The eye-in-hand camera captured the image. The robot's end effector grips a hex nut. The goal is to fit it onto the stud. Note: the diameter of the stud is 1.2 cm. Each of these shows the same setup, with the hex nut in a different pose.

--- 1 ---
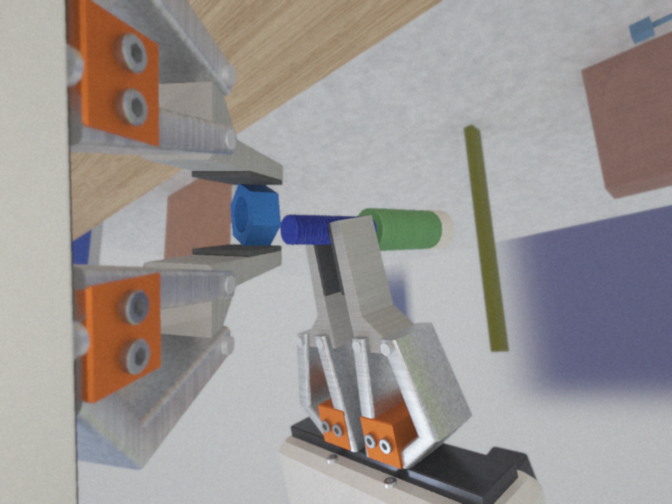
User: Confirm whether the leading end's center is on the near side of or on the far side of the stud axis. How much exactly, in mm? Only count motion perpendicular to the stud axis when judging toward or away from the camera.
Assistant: near side, 4 mm
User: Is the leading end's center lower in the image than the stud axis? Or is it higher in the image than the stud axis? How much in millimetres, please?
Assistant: higher, 5 mm

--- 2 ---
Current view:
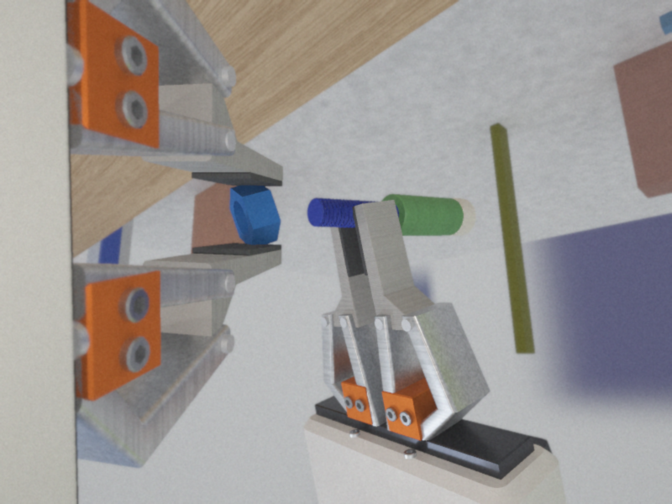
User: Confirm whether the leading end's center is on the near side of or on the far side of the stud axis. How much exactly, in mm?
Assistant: near side, 7 mm
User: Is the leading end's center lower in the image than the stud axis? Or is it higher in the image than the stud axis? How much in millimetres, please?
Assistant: 0 mm

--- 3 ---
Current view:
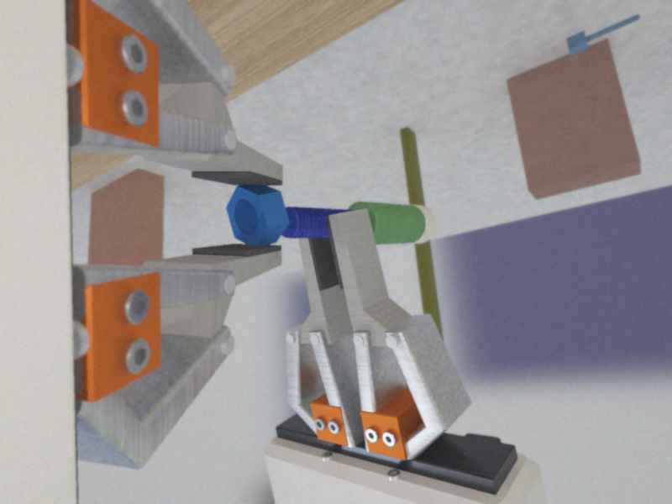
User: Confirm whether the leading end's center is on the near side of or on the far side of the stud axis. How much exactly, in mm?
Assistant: far side, 3 mm
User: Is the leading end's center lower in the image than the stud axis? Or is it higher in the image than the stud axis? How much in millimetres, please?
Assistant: higher, 3 mm

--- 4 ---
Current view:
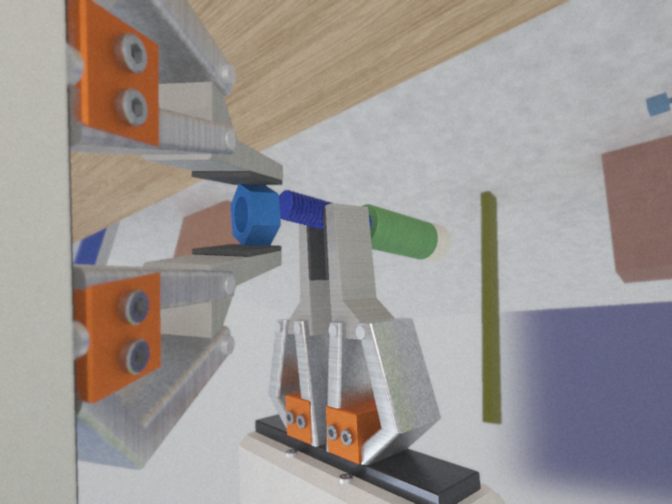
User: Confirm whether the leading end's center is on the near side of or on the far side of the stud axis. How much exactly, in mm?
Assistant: near side, 8 mm
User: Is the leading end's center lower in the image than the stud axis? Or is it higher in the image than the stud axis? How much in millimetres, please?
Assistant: lower, 5 mm

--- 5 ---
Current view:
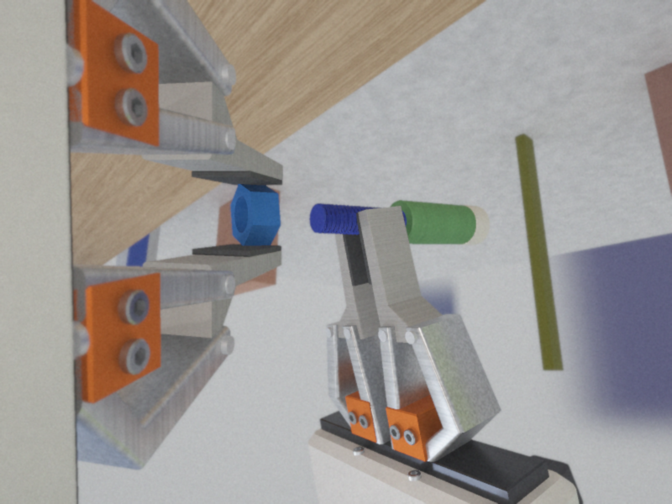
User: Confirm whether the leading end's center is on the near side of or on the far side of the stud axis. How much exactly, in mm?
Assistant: near side, 2 mm
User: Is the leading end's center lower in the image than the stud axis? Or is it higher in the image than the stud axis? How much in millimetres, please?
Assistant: 0 mm

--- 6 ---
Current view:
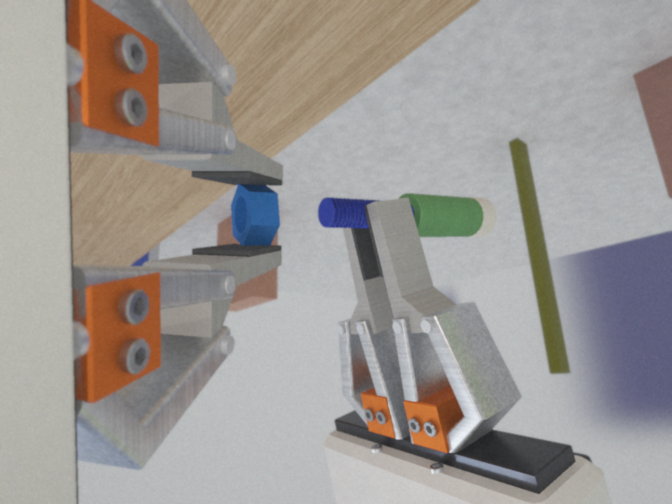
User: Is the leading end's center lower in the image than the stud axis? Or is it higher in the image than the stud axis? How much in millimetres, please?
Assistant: lower, 2 mm

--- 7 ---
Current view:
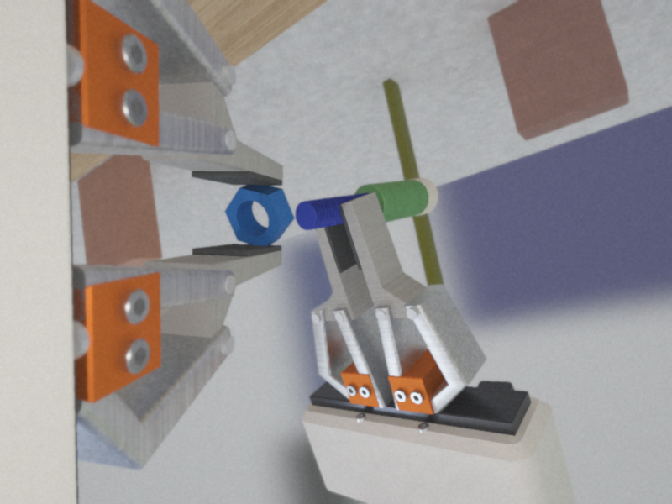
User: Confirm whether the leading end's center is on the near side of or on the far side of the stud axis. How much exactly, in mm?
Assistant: 0 mm
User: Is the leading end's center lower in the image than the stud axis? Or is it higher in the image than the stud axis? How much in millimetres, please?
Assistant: higher, 4 mm

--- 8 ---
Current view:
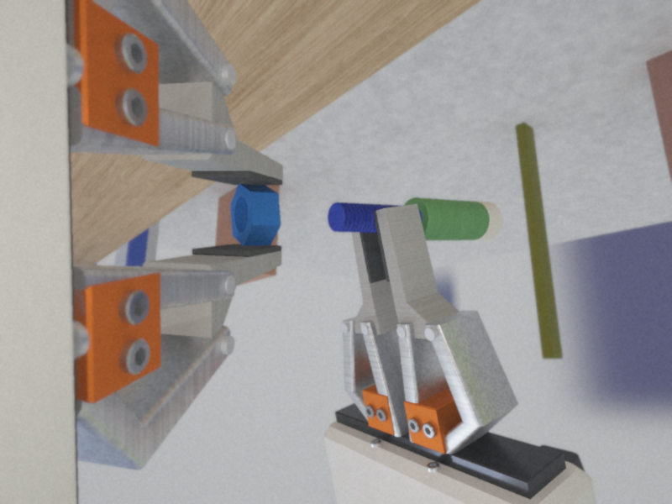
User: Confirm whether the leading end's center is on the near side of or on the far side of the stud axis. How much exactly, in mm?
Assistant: 0 mm
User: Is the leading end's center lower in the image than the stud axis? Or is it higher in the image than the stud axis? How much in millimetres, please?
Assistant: 0 mm
